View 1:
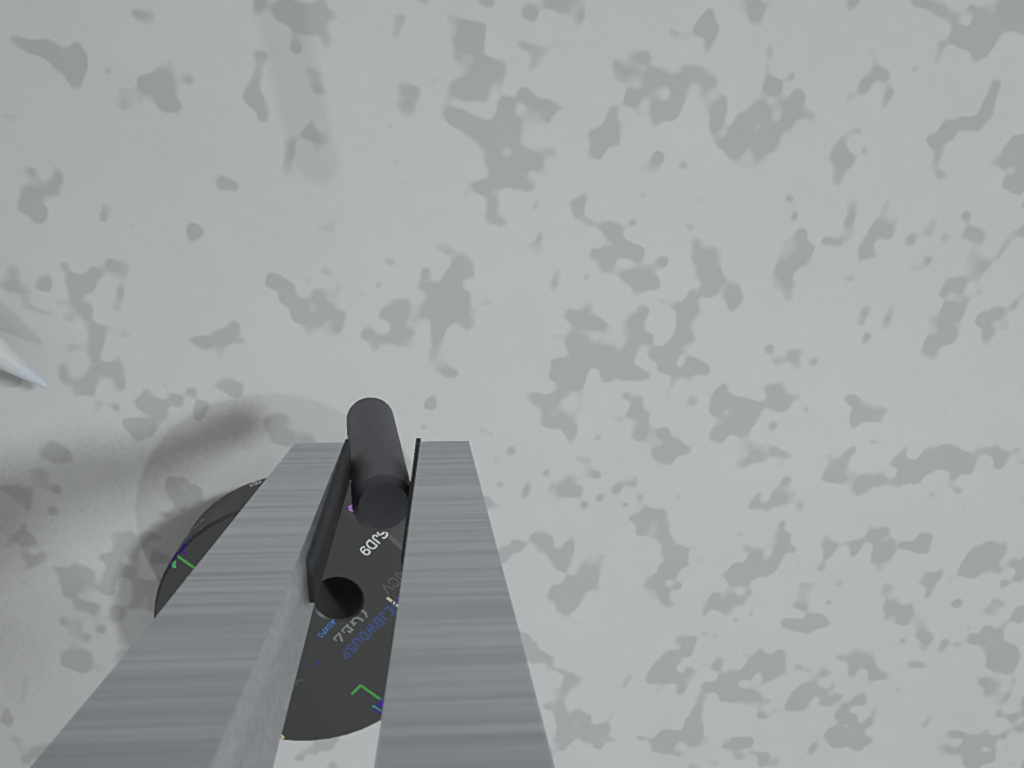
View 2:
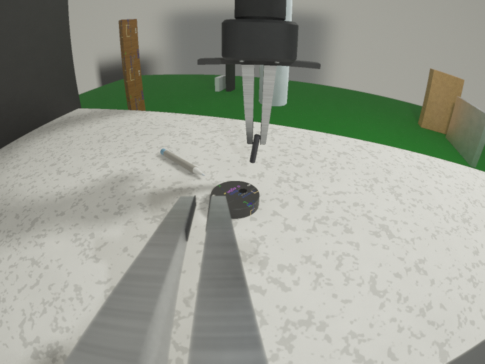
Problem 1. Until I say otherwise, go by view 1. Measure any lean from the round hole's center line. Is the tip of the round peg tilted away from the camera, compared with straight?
Yes
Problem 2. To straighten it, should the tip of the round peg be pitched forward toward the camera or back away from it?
The tip should be pitched forward toward the camera.
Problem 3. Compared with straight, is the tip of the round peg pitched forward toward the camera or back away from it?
The tip is pitched back away from the camera.
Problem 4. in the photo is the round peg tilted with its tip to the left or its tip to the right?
left
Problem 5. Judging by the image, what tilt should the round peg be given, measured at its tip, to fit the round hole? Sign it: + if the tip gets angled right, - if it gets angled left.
7°
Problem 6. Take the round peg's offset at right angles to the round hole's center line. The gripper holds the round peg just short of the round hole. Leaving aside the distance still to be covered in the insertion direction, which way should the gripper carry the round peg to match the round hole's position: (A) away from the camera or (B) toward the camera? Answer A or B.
A
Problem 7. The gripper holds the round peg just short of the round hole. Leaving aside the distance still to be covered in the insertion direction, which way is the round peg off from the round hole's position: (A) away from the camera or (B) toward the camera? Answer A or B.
B
